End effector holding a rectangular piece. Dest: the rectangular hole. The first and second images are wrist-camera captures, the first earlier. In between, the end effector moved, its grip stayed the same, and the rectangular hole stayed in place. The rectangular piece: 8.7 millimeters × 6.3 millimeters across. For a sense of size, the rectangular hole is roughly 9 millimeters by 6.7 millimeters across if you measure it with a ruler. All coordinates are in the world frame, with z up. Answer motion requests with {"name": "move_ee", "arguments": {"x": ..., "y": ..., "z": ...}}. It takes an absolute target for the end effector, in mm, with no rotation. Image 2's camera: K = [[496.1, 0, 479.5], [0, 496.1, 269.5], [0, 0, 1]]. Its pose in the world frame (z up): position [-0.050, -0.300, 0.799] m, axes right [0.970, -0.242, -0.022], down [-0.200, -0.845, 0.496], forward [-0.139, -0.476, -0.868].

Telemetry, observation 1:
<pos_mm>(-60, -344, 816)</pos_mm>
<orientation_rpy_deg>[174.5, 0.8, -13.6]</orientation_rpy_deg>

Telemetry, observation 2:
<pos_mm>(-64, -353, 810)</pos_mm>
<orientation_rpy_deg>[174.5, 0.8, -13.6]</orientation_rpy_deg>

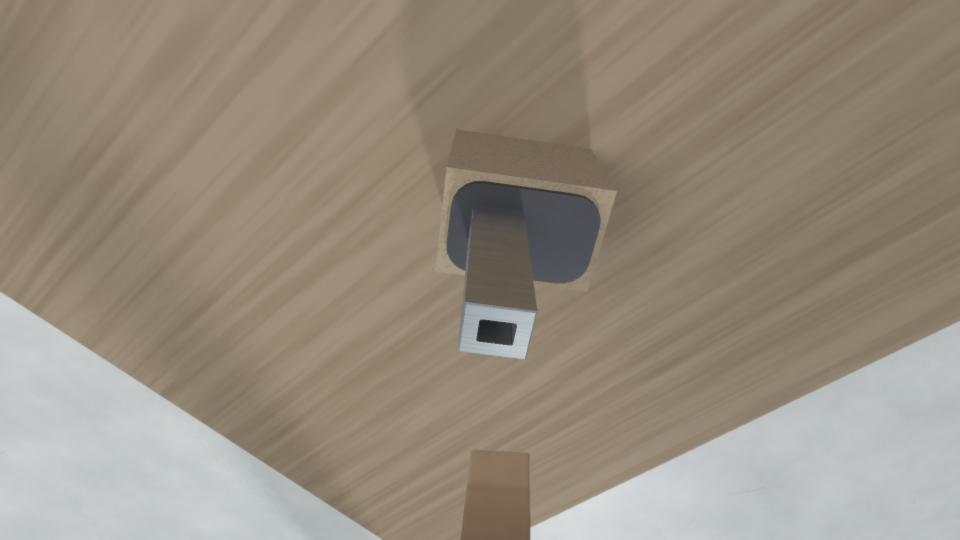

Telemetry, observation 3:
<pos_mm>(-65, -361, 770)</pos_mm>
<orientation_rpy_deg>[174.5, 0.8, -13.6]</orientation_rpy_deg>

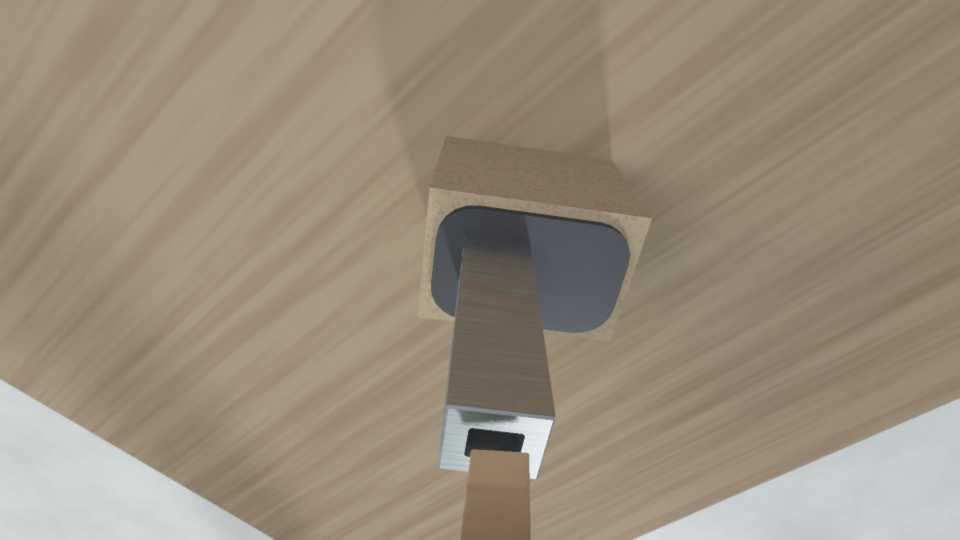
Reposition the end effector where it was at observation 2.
{"name": "move_ee", "arguments": {"x": -64, "y": -353, "z": 810}}
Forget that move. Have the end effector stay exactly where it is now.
{"name": "move_ee", "arguments": {"x": -65, "y": -361, "z": 770}}
